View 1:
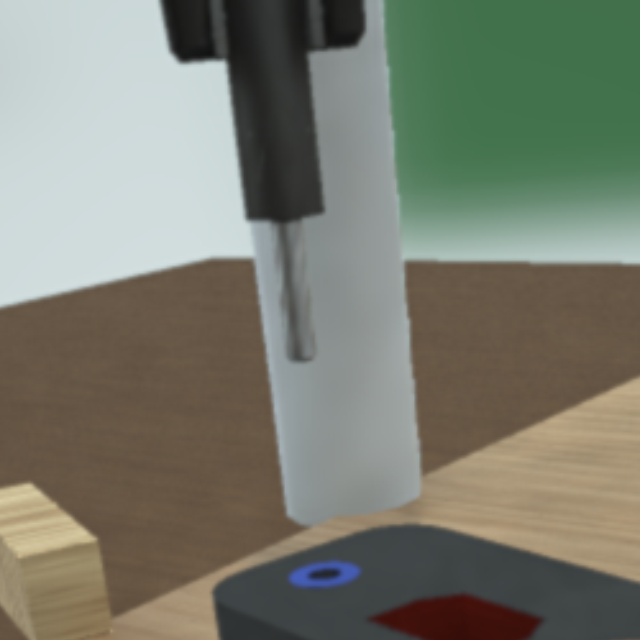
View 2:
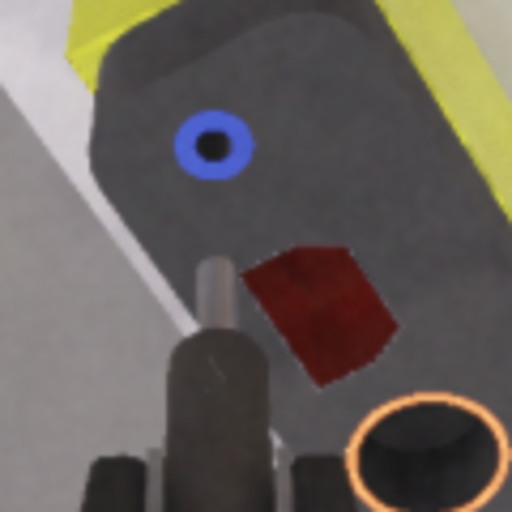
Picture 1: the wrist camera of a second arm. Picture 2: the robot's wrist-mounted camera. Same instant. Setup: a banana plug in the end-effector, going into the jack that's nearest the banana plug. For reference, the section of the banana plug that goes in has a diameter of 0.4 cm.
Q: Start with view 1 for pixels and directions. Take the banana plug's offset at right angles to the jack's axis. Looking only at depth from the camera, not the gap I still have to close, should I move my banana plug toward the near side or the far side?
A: Toward the near side.

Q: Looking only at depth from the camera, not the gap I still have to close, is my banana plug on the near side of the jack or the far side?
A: It's on the far side.

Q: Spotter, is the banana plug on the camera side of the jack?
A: No
